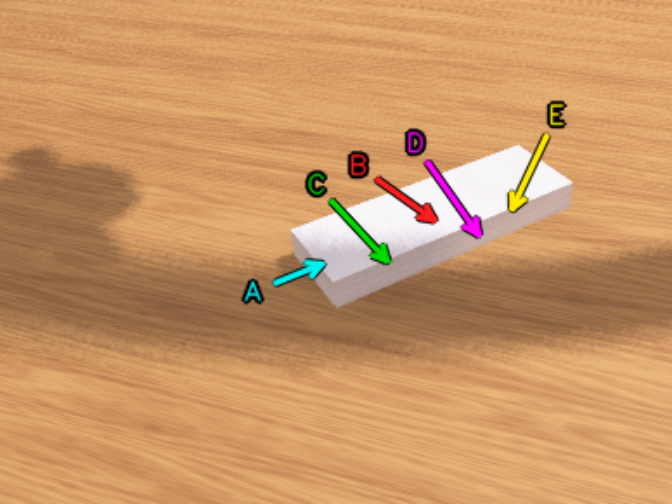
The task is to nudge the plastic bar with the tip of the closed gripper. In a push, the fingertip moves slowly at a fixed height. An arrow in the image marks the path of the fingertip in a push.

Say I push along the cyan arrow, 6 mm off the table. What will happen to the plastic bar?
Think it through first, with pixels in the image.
The push goes from (276, 282) to (322, 264).
In the image, it goes mostly right.
The center of mass is at (436, 217).
The push's line passes through the center of mass.
Pushing right, through the center of mass, slides it with almost no turn.
Answer: It slides along with almost no turn.
